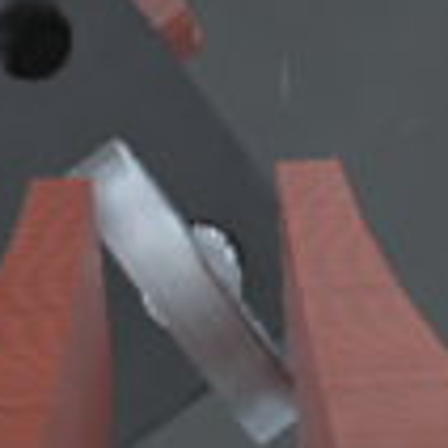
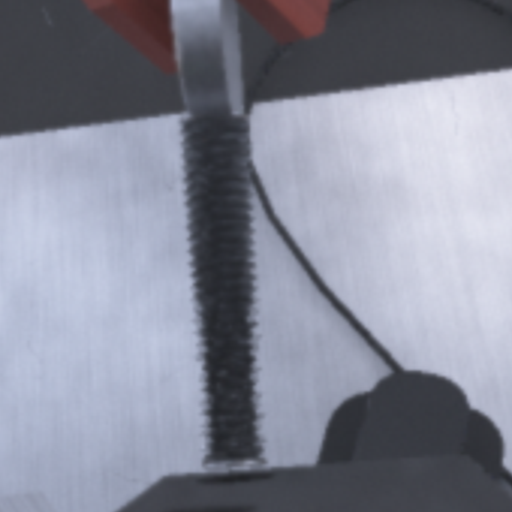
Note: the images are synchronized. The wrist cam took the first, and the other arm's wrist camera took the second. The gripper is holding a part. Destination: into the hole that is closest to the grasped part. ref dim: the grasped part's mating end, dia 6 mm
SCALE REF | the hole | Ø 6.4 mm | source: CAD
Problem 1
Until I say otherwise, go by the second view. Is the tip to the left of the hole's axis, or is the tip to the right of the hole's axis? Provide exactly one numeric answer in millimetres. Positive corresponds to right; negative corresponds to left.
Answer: 0.0
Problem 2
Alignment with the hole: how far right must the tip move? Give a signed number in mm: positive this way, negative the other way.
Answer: 0.0
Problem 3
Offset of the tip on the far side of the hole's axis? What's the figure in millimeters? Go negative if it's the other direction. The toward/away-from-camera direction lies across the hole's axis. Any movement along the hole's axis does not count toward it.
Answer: -0.2
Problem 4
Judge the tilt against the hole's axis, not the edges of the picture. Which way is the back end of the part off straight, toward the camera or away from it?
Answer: Away from the camera, by 2°.
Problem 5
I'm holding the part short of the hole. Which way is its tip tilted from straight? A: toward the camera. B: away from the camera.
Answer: A
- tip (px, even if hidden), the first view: (196, 265)
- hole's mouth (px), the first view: (198, 267)
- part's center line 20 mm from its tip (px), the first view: (192, 277)
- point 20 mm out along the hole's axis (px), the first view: (193, 268)
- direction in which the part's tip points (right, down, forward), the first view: [0.07, 0.06, 1.00]
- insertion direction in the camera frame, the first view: [0.07, 0.09, 0.99]
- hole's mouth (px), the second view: (235, 478)
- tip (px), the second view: (234, 465)
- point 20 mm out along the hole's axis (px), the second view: (216, 239)
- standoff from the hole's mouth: 1.1 mm
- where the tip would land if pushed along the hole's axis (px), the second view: (235, 478)
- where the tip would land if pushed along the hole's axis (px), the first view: (196, 265)
